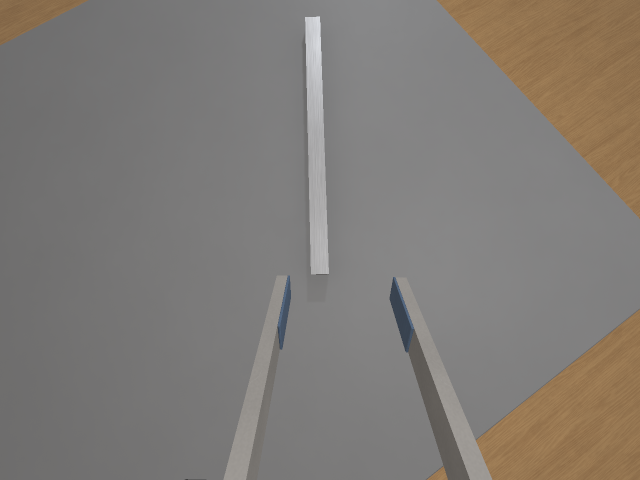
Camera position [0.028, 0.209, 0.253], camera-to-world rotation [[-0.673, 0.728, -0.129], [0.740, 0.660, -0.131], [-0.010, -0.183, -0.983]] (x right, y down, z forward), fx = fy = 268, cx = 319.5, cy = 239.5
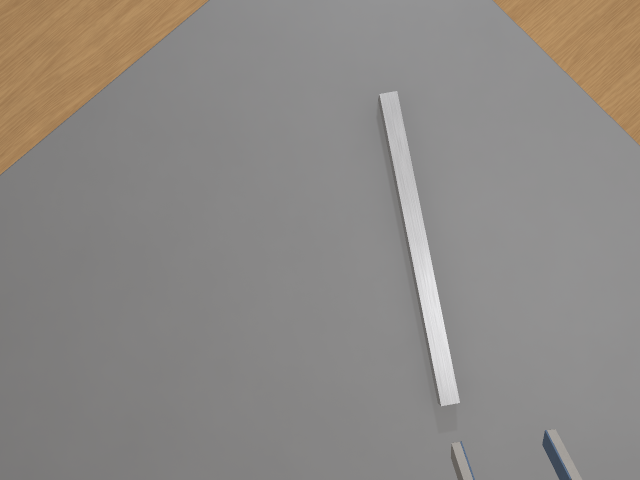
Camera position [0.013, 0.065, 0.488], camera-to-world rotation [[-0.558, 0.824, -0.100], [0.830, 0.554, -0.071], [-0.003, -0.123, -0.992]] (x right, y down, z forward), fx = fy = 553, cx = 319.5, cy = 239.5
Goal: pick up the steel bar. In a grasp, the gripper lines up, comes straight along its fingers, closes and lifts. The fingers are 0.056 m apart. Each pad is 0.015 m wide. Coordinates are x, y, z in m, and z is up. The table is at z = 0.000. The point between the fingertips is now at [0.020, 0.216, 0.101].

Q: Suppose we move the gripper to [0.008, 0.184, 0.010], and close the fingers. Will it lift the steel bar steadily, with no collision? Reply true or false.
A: false

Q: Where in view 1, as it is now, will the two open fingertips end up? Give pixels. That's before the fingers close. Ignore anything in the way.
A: [285, 254] and [347, 255]

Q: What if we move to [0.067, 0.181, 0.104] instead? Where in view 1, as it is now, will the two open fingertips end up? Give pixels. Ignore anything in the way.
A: [184, 307] and [287, 309]

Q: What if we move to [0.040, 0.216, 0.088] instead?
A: [269, 312] and [363, 314]

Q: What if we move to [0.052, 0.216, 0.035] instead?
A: [272, 317] and [343, 319]

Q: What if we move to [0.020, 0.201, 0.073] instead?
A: [279, 271] and [363, 273]
